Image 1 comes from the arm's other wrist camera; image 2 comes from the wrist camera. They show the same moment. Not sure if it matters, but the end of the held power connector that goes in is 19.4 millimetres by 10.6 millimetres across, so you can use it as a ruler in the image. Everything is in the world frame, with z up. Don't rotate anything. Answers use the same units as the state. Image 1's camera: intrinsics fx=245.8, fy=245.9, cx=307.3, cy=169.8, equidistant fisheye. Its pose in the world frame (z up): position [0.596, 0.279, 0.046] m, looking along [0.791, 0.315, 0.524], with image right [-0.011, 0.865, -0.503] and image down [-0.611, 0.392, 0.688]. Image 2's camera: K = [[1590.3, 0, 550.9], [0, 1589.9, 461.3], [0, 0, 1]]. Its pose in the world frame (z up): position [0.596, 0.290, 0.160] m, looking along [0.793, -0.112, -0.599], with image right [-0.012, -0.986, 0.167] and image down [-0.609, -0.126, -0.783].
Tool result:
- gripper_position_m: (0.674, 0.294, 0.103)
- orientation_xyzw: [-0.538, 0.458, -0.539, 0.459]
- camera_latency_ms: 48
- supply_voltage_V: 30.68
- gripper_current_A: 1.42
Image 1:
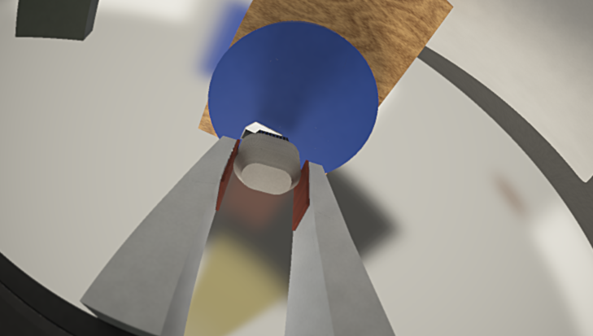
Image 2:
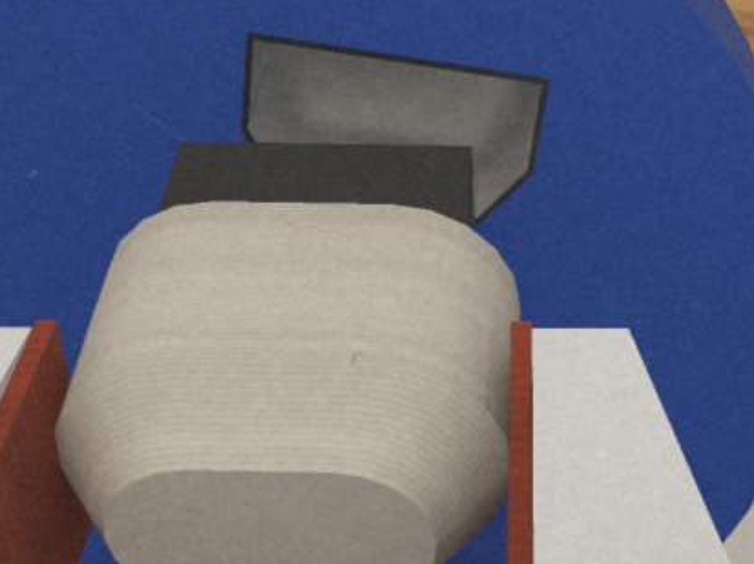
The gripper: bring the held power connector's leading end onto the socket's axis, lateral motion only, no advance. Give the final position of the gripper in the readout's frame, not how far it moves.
(0.674, 0.291, 0.106)
